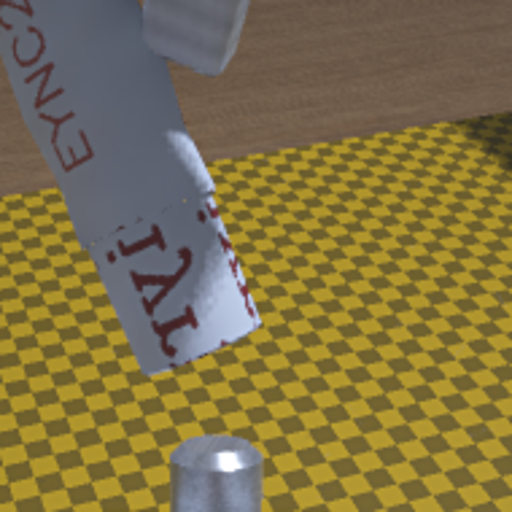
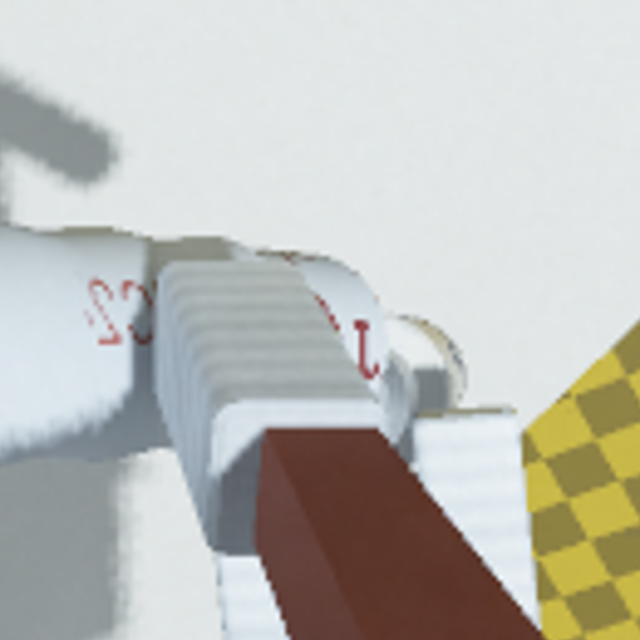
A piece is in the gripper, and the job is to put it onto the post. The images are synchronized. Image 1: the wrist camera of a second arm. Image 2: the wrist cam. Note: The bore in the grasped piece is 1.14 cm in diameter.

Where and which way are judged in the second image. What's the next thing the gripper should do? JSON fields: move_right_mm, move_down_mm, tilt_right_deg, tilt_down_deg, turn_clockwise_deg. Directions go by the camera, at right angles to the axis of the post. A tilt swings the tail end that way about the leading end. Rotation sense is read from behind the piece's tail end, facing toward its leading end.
{"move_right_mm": 2.2, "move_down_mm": 5.1, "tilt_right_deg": 23, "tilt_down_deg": 0, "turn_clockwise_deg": 0}
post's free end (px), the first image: (216,443)
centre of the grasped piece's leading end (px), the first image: (202,349)
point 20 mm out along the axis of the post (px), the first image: (217,258)
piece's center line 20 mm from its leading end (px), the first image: (129,175)
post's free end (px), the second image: (343,402)
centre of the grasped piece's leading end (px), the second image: (304,344)
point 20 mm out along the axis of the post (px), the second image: (320,413)
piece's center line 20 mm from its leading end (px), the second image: (165,344)
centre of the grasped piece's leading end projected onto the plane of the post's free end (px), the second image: (316,343)
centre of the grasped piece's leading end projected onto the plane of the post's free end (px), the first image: (202,431)
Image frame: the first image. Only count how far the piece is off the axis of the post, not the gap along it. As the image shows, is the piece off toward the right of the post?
No
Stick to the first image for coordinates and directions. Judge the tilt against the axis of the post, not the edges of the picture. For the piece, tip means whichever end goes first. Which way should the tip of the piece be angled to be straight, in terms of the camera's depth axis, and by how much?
Away from the camera, 3°
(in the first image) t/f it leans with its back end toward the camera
false
